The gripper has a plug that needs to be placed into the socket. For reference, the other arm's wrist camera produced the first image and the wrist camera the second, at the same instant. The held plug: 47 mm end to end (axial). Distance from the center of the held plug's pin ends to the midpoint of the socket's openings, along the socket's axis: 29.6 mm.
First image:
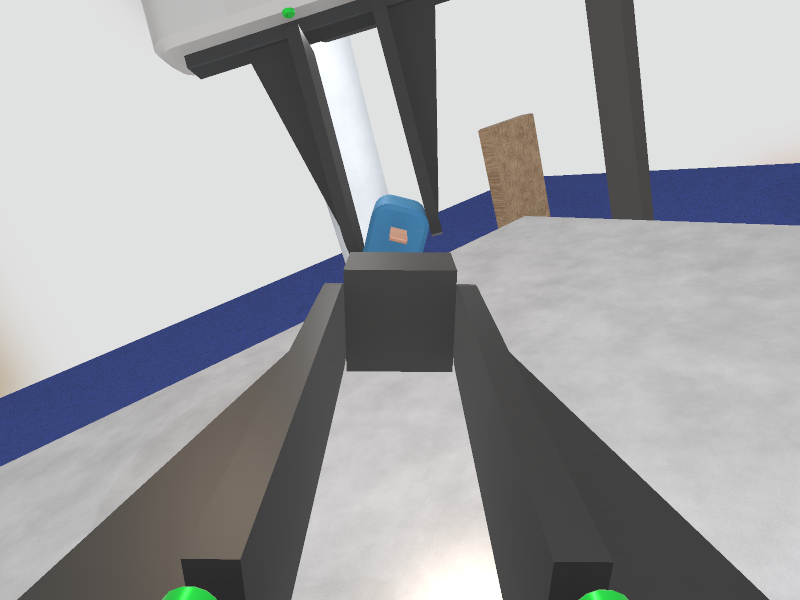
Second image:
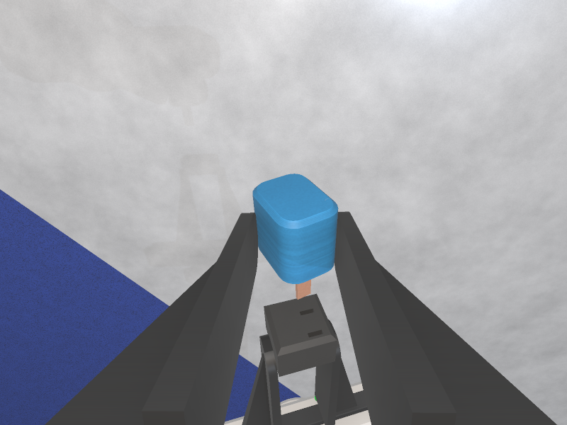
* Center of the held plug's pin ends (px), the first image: (394, 257)
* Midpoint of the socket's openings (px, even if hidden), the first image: (417, 286)
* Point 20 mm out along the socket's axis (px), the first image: (416, 267)
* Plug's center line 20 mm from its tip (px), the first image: (394, 244)
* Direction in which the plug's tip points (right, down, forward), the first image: [0.00, 0.33, -0.95]
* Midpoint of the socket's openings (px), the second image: (311, 322)
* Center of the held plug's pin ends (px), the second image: (295, 285)
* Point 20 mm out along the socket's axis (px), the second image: (311, 295)
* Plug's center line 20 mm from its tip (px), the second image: (294, 251)
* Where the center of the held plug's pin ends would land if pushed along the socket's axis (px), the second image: (296, 327)
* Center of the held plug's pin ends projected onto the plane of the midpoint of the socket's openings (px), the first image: (392, 283)
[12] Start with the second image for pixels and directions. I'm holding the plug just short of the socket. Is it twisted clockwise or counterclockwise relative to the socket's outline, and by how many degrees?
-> Counterclockwise, 13 degrees.
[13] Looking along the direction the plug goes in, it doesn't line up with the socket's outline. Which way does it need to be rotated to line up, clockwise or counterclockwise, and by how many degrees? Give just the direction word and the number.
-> clockwise 13
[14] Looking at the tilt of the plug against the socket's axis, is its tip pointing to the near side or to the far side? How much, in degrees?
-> 0°
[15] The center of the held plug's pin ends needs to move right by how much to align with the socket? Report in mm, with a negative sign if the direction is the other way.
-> 7
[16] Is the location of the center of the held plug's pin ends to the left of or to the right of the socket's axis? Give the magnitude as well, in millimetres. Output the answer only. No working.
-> 7 mm left
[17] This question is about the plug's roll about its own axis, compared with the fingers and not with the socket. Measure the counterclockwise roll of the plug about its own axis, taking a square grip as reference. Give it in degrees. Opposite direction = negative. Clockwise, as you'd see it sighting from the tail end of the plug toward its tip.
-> 29
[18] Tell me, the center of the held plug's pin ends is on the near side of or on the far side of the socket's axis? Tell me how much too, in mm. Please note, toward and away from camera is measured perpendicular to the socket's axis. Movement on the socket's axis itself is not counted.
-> 3 mm to the near side
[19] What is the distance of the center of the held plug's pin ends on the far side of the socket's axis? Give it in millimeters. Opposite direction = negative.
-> -3
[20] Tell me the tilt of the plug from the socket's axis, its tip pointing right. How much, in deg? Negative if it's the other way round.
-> 0
